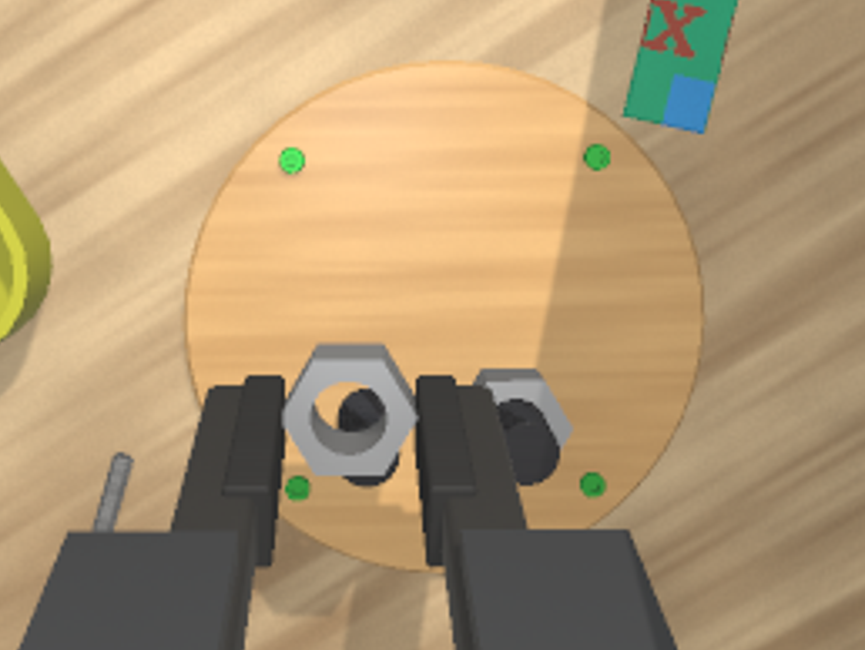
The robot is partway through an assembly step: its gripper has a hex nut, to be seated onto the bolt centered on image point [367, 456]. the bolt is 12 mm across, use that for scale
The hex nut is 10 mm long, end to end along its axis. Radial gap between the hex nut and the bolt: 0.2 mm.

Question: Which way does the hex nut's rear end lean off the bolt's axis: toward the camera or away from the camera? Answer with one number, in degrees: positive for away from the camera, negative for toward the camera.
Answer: 3
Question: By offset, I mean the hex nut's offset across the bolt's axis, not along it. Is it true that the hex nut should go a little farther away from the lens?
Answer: Yes
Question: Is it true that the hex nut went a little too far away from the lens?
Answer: No
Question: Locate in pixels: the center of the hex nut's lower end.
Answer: [351, 397]
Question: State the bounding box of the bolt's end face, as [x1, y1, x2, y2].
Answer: [335, 425, 399, 487]
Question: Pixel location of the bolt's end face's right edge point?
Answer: [399, 456]
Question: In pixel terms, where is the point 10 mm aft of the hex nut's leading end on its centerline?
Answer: [348, 418]
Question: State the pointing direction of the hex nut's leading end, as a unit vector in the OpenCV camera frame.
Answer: [0.03, -0.16, 0.99]
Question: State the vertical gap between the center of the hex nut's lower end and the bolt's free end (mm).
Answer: 7.7 mm
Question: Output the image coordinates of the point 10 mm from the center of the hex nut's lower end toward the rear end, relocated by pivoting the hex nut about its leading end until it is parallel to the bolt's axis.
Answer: [350, 414]
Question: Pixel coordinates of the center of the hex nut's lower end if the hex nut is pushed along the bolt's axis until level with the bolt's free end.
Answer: [351, 385]
